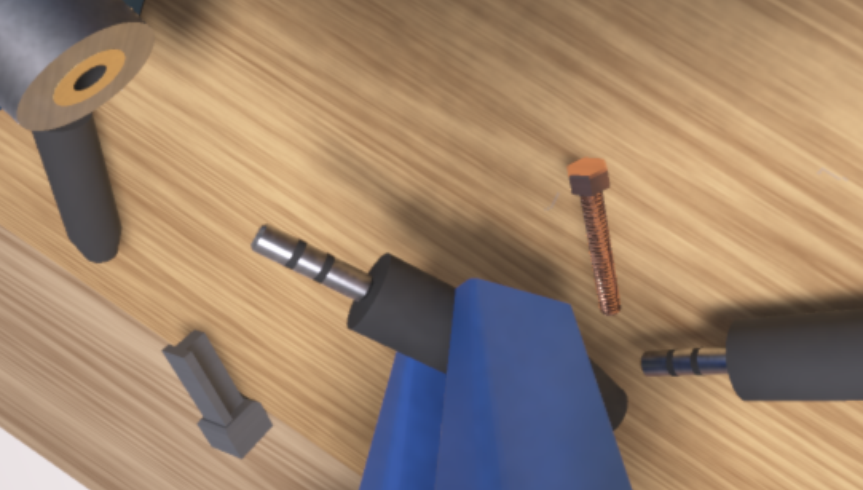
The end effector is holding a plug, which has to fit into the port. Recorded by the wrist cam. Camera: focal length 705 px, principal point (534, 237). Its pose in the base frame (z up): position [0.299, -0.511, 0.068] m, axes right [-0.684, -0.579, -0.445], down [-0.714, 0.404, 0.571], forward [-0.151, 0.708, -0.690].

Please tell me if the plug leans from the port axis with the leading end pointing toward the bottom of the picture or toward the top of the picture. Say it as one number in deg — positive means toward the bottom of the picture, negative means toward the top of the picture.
18
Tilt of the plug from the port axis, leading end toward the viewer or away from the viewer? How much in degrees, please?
Toward, 11°
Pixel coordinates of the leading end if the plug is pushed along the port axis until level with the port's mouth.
(92, 77)
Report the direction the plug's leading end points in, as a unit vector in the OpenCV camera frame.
[-0.79, -0.47, -0.39]
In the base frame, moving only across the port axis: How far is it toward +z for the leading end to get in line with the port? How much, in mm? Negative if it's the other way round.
0.4
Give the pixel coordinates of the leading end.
(255, 234)
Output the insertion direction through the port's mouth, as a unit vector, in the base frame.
[1.00, 0.00, 0.00]
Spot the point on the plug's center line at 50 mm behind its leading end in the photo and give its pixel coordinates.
(600, 404)
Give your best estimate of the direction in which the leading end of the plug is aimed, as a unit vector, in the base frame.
[0.94, 0.00, 0.35]
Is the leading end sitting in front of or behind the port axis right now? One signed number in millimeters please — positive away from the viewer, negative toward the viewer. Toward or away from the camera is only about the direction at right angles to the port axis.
0.4
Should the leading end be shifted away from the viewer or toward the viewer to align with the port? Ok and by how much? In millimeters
Toward, 0.4 mm
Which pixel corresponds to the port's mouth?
(89, 77)
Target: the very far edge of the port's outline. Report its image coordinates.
(95, 83)
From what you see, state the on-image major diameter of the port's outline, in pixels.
40 px
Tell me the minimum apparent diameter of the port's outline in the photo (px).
16 px
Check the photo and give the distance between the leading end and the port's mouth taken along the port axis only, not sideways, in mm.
23.1 mm
